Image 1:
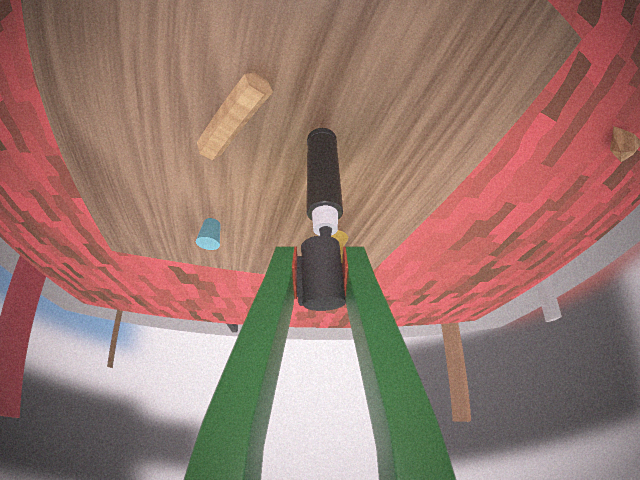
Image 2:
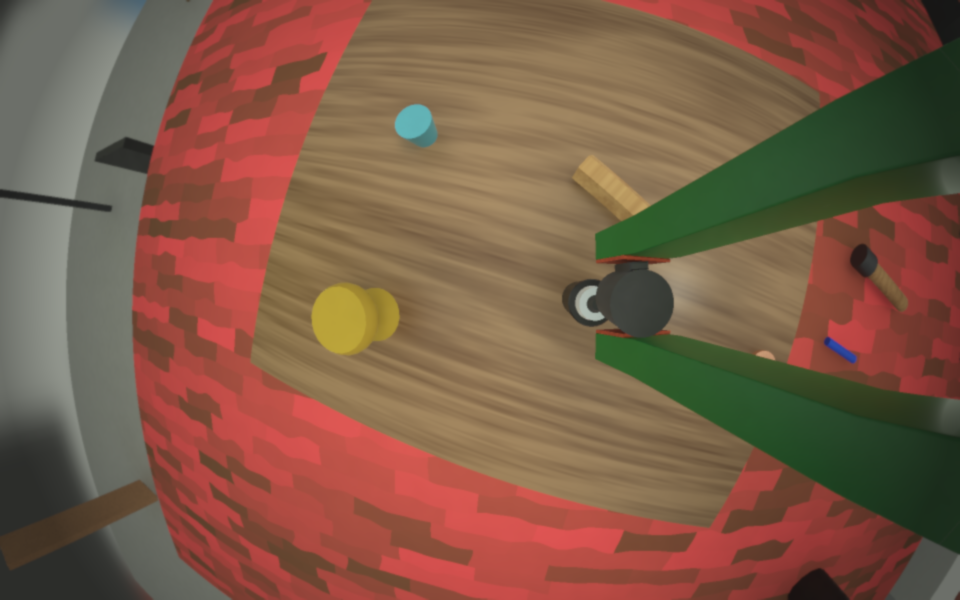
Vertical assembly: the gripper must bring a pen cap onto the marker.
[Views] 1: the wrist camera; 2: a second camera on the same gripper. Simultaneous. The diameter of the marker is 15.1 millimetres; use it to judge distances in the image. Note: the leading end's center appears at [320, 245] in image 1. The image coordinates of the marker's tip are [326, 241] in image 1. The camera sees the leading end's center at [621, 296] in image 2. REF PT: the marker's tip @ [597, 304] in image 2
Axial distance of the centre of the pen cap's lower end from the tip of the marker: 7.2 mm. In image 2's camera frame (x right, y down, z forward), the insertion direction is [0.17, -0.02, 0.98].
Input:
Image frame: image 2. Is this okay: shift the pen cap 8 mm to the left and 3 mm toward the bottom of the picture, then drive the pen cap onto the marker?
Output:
No. Swing the pen cap's back end 2 deg toward the top of the picture, pivoting on its leading end. Then make that move, and push it straight on.
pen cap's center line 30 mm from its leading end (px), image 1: [324, 301]
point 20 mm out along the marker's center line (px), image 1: [327, 274]
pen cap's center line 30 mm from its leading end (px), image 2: [641, 303]
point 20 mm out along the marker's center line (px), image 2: [606, 307]
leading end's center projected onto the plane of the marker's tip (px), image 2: [617, 296]
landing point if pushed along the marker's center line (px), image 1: [320, 233]
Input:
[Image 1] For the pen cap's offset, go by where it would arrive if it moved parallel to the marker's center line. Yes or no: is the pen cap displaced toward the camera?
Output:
Yes
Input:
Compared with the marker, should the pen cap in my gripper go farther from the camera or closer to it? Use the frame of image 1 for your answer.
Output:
It should go farther from the camera.
